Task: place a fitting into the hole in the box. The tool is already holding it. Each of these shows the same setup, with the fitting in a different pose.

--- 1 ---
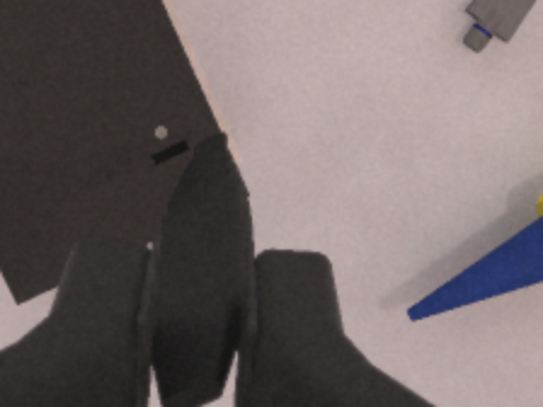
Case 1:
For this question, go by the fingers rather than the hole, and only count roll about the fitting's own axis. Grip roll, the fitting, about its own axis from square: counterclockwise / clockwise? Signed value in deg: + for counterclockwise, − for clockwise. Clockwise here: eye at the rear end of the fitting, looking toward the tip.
32

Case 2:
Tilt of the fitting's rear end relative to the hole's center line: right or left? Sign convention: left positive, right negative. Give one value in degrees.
9

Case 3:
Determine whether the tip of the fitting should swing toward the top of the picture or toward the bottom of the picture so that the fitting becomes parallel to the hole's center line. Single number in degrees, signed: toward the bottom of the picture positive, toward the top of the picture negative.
4

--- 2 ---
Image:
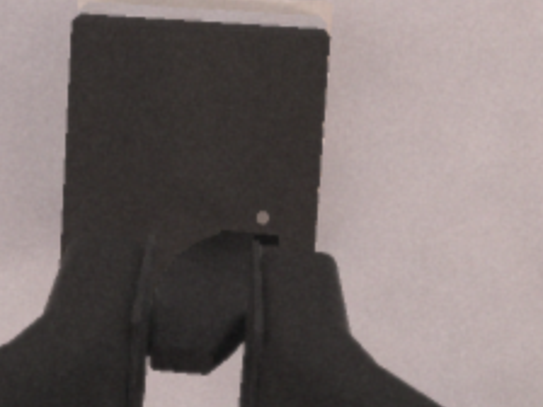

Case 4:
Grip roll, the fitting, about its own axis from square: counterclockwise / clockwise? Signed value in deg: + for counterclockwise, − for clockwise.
0

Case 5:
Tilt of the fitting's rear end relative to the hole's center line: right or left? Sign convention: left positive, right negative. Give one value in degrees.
4

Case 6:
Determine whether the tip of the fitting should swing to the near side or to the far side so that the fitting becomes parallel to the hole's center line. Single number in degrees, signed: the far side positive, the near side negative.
-8

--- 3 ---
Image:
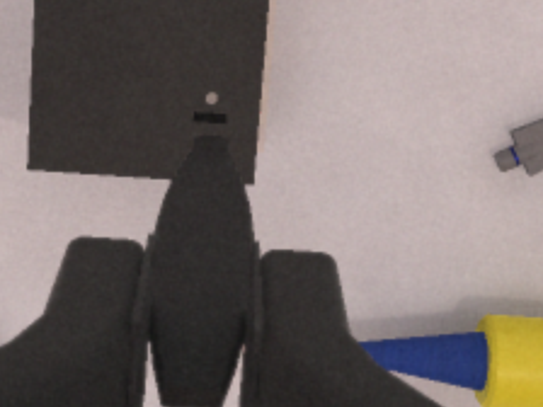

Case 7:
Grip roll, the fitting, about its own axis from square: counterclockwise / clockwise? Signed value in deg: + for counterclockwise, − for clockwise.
0

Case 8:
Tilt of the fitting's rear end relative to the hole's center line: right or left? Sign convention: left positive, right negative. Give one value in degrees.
0

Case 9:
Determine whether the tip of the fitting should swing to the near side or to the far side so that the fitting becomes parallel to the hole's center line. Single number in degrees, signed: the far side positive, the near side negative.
0
